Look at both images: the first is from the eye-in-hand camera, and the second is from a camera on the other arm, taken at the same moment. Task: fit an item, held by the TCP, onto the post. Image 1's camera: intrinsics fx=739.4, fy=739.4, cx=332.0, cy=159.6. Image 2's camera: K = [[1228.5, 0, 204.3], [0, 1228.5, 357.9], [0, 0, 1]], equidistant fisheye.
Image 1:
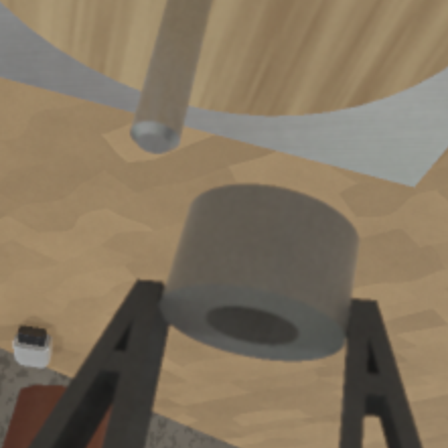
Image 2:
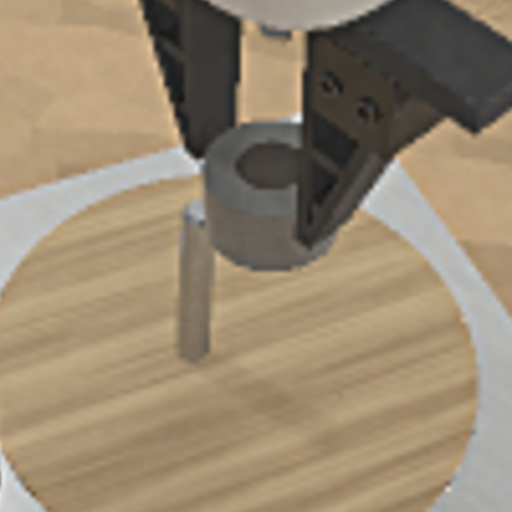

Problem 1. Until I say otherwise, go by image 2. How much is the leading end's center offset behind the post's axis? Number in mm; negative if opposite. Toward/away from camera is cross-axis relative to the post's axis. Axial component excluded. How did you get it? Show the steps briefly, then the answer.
Image 2: leading end at (272, 223), post at (200, 209)
Image 1: leading end at (273, 230), post at (153, 143)
Let g be the gap along the axis, d the offset away from image 2's camera, and s the offset to the right in image 2
s ≈ 15.1 mm
In image 2 it looks -1.9 mm out along the axis: 0.68 g + 0.73 d - 0.03 s = -1.9
In image 1 it looks 8.6 mm out along the axis: 0.82 g - 0.29 d - 0.5 s = 8.6
Solving: g = 14.3 mm, d = -15.3 mm
Final answer: -15.3
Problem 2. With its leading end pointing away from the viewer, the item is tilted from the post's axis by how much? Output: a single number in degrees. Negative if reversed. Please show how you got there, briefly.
If it were straight, the item would be seen about 42° from end-on
It's seen about 44° from end-on
Its rear end leans 44 - 42 = 2° away from the viewer, so its leading end points toward the viewer
Final answer: -2
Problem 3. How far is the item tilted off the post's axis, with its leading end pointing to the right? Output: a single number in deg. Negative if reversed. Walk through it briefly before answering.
Leading end at (272, 223)
10 mm back along its center line: (271, 187)
If it were straight, that would be at (276, 188)
The difference has a component of 4.7 px to the left
At about 5.16 px/mm, that's 4.7 / 5.16 = 0.9 mm
Its rear end leans asin(0.9 / 10) = 5° that way, so its leading end points to the right
Final answer: 5
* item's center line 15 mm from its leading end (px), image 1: (253, 321)
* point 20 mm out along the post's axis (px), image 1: (126, 249)
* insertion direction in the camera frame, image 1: [0.06, -0.80, 0.59]
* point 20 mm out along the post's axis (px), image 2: (204, 143)
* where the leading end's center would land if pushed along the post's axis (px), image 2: (266, 269)
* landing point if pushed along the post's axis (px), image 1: (282, 156)
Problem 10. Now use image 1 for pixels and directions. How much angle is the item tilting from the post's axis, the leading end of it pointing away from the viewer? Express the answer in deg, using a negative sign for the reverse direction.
-3
